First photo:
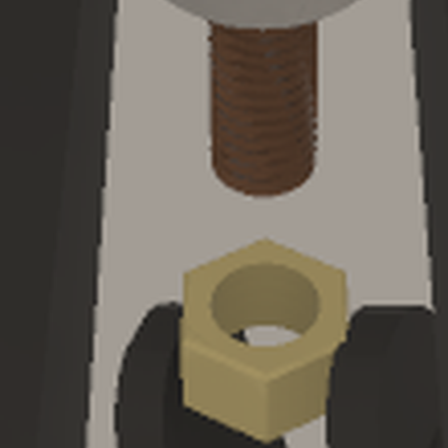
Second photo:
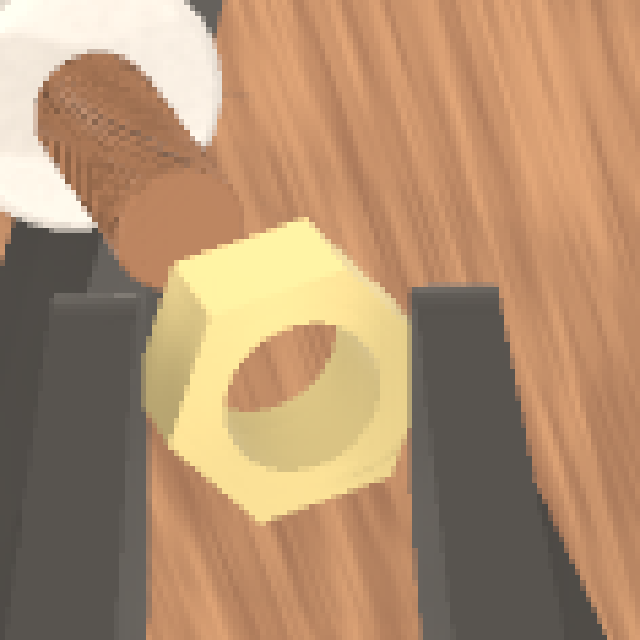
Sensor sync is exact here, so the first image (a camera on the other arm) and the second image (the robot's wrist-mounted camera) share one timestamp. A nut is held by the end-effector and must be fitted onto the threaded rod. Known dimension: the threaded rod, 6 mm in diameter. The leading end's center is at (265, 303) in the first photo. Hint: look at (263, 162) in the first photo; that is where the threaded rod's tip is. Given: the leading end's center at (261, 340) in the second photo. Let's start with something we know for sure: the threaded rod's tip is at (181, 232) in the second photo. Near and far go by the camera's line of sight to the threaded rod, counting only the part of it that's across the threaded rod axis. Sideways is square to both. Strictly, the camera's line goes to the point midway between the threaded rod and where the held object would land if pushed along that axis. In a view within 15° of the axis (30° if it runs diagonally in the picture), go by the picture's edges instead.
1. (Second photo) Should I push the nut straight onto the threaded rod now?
Yes. It's lined up and straight, so slide it straight on.
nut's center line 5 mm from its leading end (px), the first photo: (265, 365)
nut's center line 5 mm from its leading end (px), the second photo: (302, 397)
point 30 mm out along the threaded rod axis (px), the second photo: (434, 586)
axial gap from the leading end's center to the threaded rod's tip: 10.9 mm
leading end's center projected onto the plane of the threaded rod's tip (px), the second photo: (181, 229)
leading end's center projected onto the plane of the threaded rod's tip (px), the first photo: (264, 160)
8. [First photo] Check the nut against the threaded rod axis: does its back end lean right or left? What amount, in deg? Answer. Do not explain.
0°
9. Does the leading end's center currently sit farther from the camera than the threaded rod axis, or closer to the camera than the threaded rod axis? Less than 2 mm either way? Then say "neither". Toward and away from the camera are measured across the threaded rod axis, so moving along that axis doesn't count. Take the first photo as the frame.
neither
